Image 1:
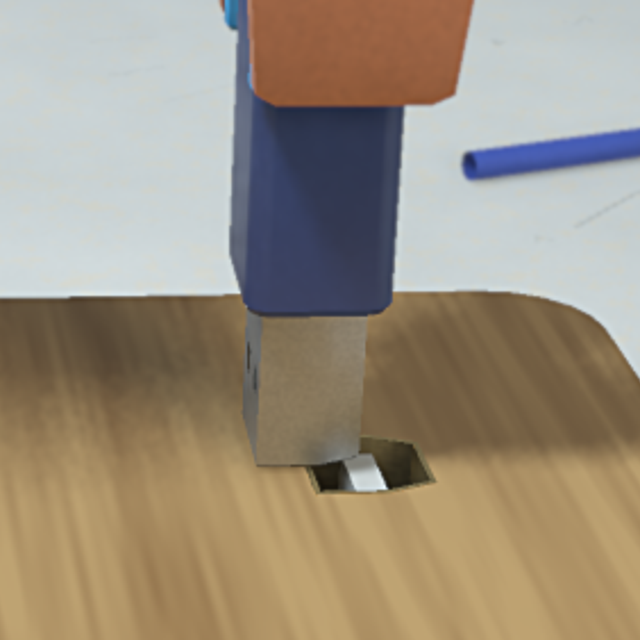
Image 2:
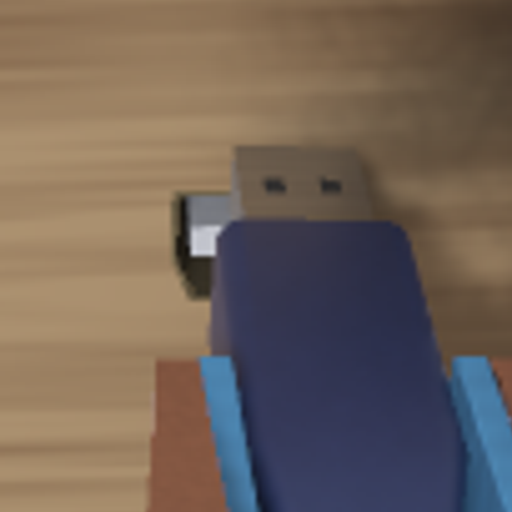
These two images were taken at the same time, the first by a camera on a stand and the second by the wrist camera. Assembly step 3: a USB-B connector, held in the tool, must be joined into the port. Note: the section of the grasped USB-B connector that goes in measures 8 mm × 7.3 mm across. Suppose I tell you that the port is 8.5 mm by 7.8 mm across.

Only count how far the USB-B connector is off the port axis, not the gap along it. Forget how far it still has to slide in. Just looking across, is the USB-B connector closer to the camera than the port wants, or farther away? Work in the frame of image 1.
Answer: farther away

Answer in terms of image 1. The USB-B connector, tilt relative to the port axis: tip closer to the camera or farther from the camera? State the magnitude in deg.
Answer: 2° farther

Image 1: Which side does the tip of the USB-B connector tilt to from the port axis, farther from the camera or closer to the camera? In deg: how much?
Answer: 2° farther

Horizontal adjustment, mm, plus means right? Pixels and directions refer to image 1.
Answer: 5 mm

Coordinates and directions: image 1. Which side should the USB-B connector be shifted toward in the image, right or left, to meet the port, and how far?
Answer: Right, 5 mm

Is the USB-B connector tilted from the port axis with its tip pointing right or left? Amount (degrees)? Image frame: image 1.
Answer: 1° right
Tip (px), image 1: [300, 441]
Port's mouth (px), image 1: [365, 463]
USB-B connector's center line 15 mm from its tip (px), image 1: [310, 242]
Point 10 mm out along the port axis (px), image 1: [375, 329]
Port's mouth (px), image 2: [239, 246]
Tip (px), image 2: [289, 194]
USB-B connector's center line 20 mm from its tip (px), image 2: [319, 356]
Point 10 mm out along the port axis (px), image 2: [255, 325]
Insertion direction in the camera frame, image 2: [0.00, -0.59, 0.80]
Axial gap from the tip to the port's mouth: 0 mm
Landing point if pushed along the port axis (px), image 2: [289, 192]
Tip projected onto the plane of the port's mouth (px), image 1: [300, 445]

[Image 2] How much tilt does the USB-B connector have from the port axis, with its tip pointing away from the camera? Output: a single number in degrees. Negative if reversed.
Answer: 1

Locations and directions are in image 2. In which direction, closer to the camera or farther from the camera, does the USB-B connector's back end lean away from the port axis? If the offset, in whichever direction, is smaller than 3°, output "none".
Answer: none

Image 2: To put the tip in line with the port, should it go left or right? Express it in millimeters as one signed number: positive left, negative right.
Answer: 4

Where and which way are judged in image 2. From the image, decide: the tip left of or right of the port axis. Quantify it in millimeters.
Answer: 4 mm right
